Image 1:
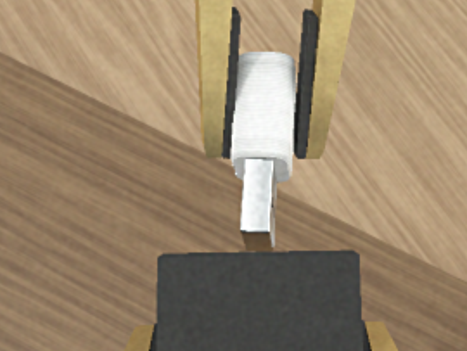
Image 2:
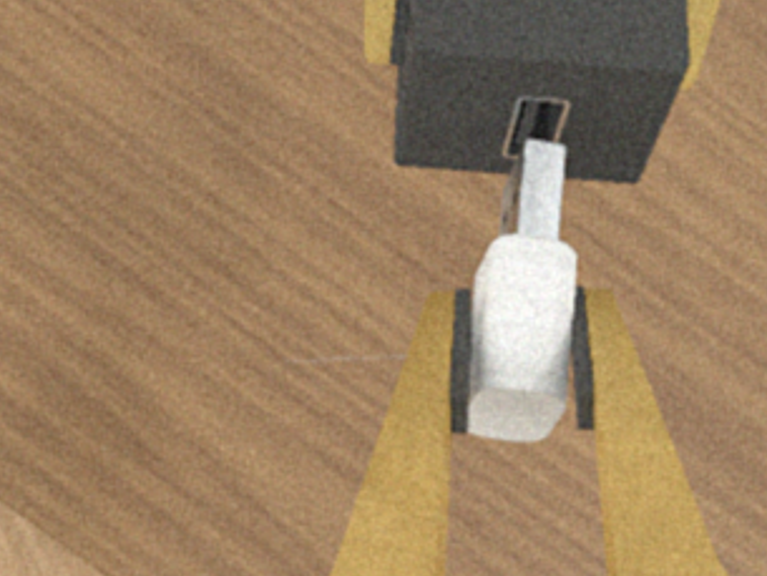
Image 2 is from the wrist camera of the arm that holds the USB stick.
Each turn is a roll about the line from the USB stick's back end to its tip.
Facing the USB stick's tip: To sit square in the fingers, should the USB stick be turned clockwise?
yes

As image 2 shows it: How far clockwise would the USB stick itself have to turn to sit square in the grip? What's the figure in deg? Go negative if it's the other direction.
-13

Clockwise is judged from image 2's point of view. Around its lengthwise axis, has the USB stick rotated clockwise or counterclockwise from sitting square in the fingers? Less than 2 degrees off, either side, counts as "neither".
clockwise
